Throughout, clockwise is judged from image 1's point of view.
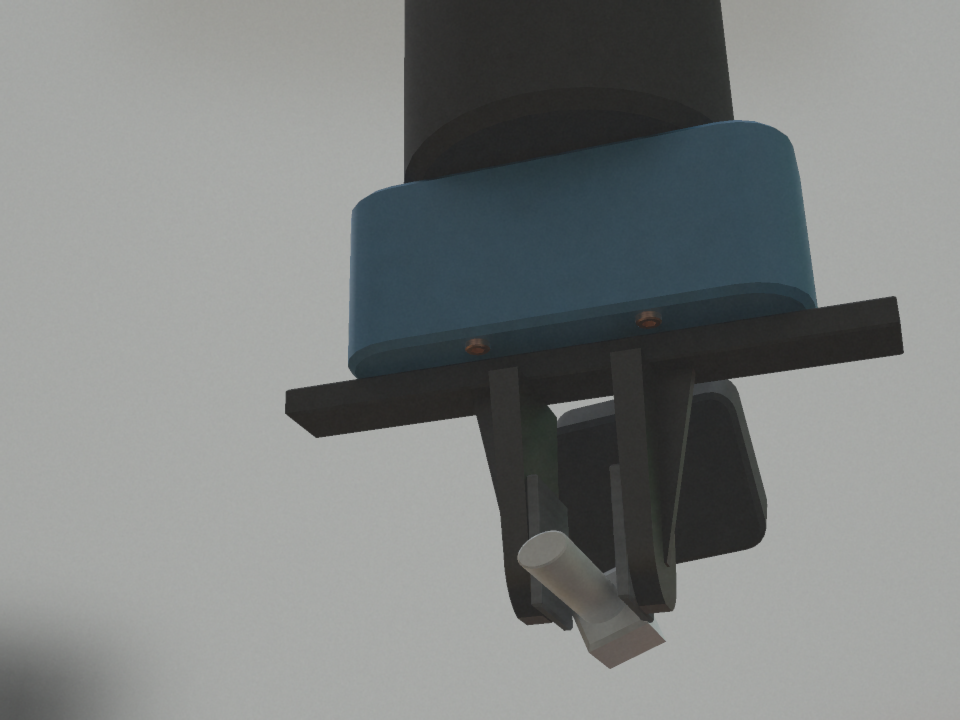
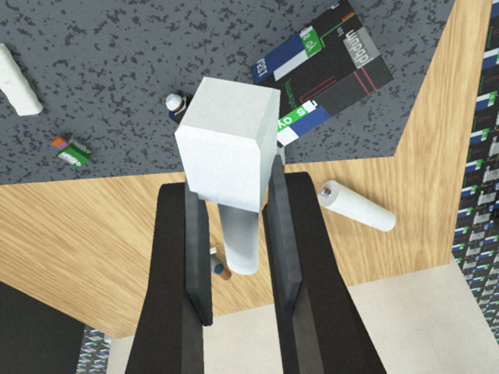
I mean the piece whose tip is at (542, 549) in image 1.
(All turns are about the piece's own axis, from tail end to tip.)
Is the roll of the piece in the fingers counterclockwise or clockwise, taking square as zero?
Counterclockwise
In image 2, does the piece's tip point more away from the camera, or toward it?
Away
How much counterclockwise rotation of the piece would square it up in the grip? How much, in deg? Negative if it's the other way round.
-20.9
